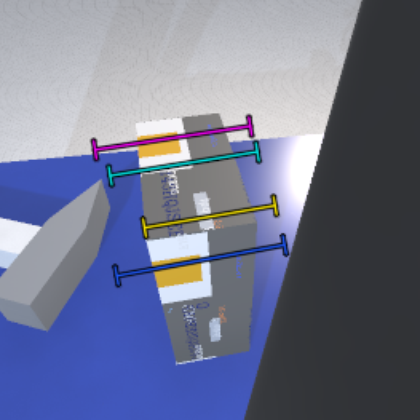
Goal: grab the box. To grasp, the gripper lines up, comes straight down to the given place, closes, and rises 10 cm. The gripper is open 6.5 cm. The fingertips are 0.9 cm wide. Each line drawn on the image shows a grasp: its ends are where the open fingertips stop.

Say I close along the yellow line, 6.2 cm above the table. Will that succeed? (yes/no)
yes
